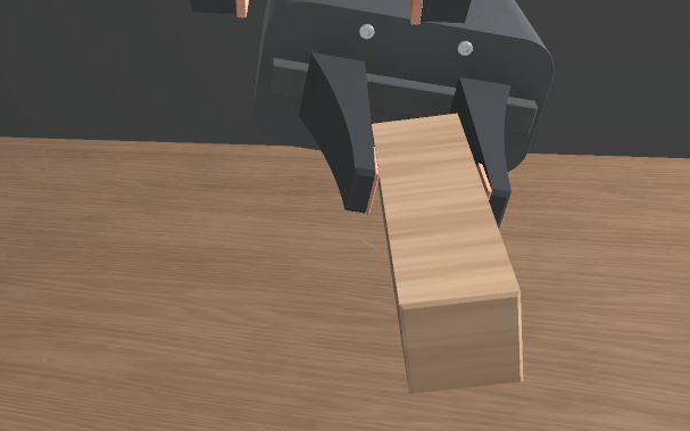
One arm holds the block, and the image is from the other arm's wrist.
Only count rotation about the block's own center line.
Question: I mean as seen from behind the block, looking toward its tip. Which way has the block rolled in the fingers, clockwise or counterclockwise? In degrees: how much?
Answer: clockwise, 18°

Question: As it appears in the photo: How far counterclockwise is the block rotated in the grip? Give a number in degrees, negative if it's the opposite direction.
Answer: 18
